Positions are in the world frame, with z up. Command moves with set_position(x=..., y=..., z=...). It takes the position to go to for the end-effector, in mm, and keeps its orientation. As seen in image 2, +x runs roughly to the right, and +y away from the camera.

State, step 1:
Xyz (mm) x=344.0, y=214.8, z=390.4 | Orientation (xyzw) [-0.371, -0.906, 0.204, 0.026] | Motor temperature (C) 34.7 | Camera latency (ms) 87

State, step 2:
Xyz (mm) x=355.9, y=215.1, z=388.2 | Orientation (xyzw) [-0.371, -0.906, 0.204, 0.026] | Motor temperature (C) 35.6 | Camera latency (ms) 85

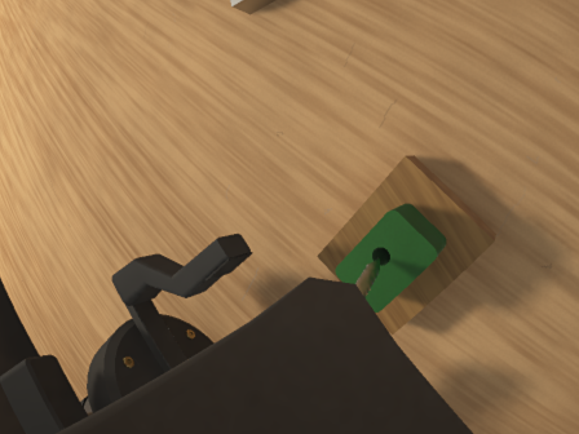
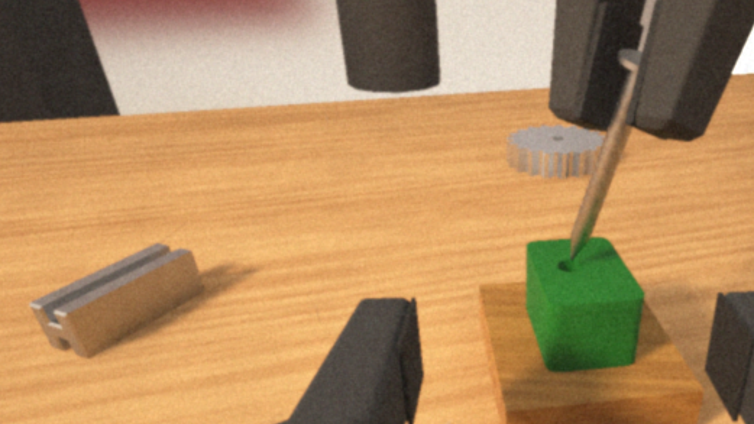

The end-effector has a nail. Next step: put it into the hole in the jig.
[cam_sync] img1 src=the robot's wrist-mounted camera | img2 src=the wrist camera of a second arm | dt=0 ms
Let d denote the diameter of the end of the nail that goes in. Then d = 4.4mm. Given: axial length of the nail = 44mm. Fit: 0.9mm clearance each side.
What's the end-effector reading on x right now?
355.9
